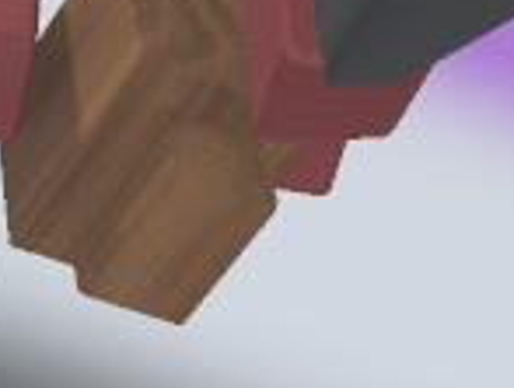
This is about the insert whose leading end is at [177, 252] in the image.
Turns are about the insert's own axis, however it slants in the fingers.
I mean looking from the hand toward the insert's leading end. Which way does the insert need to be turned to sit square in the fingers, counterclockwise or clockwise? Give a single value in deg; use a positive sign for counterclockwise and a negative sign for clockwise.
-18.9

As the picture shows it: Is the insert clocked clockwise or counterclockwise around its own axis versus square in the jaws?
Clockwise

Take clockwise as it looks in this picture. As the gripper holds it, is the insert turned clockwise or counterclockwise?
Clockwise

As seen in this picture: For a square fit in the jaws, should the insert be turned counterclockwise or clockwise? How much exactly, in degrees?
18.9° counterclockwise
